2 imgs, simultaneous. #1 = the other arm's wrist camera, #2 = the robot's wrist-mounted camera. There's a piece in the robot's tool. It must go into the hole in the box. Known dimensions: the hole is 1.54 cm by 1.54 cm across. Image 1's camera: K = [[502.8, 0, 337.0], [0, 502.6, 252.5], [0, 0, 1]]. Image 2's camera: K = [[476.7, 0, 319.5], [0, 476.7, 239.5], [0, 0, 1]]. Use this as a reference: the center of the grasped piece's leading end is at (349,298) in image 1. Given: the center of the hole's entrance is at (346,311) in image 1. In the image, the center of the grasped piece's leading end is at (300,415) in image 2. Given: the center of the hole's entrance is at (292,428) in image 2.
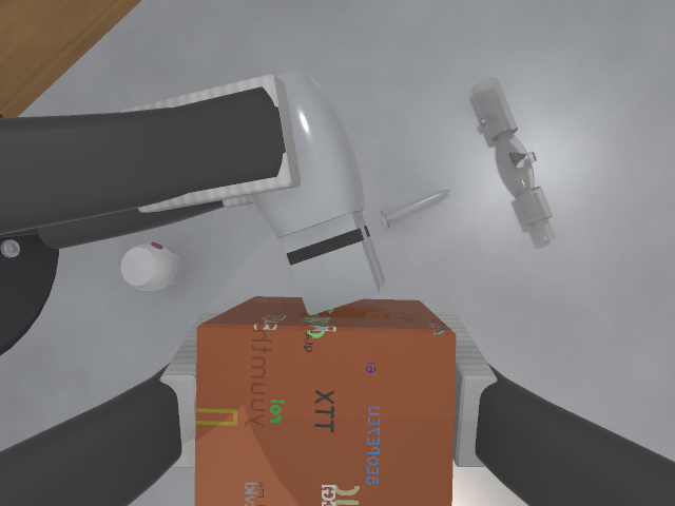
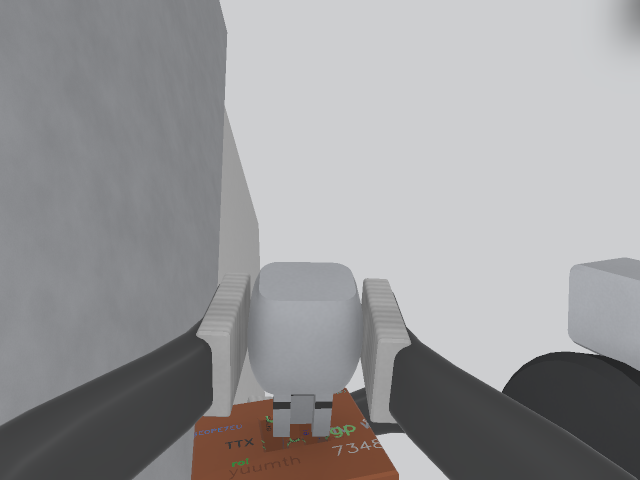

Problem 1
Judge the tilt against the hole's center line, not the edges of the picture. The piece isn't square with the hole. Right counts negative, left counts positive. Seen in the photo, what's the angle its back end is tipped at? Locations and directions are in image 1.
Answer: 20.3°
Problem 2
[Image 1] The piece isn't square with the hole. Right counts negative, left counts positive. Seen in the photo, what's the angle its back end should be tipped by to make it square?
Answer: -20.3°
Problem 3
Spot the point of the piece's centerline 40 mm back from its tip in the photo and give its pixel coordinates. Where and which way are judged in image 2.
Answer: (306,288)
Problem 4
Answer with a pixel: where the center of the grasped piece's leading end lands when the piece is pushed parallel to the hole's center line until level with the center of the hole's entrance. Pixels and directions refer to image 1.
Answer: (349,313)
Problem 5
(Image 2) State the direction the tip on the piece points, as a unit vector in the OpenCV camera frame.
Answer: [-0.06, 0.88, 0.48]
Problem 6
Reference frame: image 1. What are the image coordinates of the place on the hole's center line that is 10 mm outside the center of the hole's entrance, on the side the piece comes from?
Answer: (347,262)
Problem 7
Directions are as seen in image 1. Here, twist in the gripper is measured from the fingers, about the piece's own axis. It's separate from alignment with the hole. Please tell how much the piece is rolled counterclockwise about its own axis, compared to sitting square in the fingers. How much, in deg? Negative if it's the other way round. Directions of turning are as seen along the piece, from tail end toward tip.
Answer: 3.8
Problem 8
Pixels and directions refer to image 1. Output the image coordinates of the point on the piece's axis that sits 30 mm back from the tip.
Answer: (299,154)
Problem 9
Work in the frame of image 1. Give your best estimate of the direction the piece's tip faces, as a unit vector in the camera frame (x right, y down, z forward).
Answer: [0.33, 0.94, 0.04]
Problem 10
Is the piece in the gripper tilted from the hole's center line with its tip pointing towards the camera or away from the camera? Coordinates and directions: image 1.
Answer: Away
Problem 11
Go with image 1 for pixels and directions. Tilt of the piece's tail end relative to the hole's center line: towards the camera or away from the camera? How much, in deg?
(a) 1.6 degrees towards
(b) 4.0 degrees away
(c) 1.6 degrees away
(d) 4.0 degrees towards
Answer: a
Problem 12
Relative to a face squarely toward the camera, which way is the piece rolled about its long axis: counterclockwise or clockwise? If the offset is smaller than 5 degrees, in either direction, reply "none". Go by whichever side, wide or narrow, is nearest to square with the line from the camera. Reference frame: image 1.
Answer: Clockwise
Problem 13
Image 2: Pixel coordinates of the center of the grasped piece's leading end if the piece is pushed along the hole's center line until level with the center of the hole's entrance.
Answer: (300,425)
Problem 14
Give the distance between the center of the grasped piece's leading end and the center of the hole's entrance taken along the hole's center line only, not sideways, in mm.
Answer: 3 mm
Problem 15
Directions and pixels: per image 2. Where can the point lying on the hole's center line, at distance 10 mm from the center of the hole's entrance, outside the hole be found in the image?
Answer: (290,392)
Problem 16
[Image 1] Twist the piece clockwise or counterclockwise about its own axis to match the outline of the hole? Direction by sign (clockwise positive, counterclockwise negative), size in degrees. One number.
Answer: -8.8
